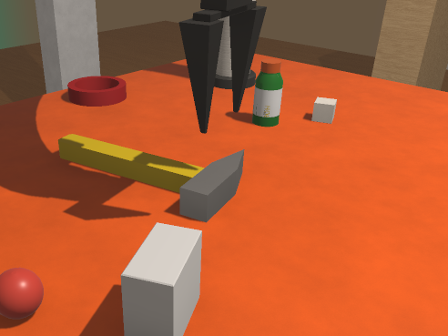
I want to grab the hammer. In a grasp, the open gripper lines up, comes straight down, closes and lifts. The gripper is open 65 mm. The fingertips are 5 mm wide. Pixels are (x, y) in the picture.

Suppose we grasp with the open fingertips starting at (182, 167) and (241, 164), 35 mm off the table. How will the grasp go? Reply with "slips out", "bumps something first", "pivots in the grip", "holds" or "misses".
misses
